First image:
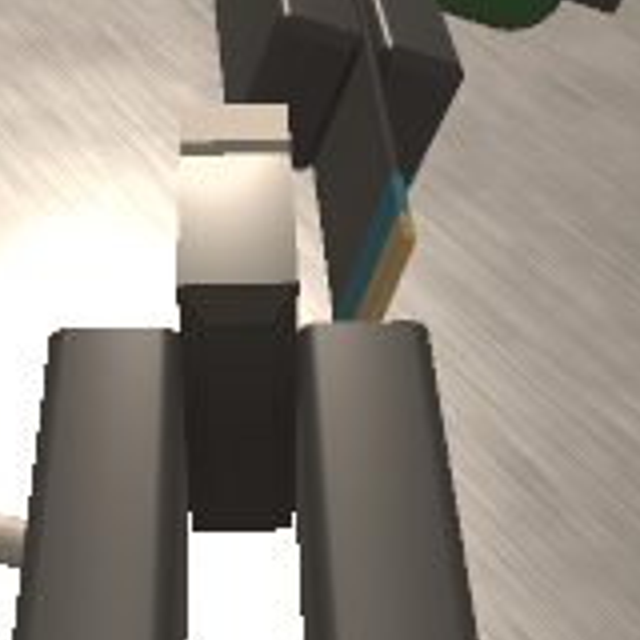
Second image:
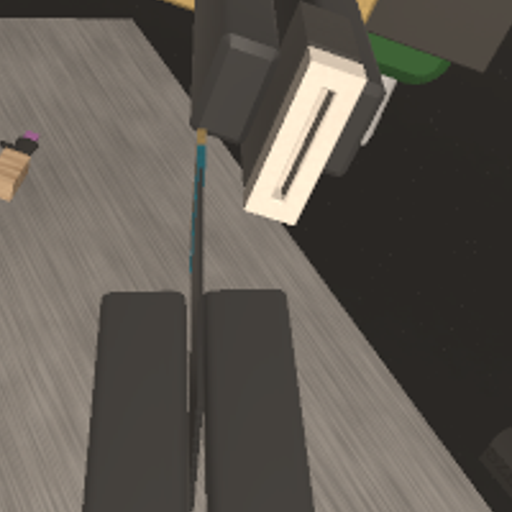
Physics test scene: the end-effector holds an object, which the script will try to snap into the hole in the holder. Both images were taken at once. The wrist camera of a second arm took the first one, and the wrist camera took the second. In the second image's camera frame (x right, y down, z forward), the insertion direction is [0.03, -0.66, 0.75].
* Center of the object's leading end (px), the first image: (376,318)
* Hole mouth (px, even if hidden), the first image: (236,233)
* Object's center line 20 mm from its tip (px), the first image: (355,194)
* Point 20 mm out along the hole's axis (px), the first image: (233,104)
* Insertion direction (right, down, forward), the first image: [0.01, 0.71, -0.71]
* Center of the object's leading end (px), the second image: (197,183)
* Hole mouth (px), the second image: (302,148)
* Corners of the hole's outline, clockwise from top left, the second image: (323,89), (335,93), (283,202), (271,198)
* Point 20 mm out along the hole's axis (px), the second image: (313,224)
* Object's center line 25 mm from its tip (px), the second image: (196,291)
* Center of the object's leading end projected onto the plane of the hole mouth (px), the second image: (197,181)
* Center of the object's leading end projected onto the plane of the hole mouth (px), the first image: (377,322)
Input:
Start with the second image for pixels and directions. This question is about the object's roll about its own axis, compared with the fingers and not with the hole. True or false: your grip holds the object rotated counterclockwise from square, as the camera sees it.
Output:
False
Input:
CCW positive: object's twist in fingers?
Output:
-4.2°
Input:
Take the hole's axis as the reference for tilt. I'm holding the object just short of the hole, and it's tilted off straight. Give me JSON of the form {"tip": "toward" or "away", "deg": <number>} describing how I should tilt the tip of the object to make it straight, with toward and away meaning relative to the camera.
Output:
{"tip": "away", "deg": 2.6}
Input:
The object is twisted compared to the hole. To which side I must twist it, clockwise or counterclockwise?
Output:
Clockwise
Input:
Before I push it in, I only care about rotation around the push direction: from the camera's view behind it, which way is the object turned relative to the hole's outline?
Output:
Counterclockwise
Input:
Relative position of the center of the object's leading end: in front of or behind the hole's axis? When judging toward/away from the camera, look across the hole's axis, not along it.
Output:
Behind
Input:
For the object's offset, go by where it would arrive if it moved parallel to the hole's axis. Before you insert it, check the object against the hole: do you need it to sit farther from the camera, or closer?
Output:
Closer
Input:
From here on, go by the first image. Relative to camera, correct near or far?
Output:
Near
